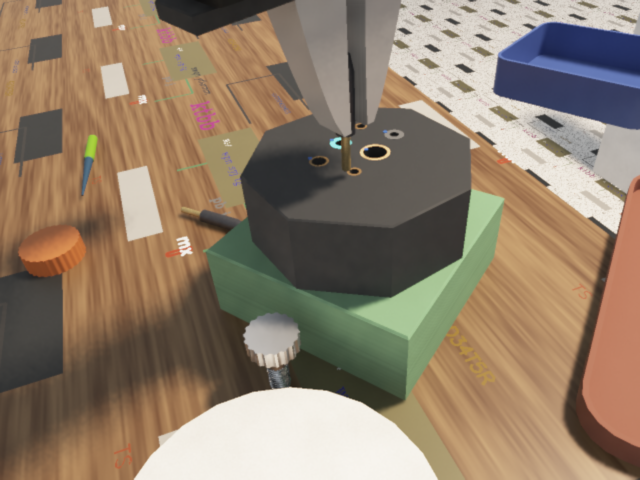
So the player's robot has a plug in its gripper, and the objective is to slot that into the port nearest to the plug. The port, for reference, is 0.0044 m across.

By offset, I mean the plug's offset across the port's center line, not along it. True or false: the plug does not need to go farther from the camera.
False

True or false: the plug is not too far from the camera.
True

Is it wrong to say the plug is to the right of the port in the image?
Yes

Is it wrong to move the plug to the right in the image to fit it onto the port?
No

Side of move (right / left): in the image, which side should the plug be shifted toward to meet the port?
Right
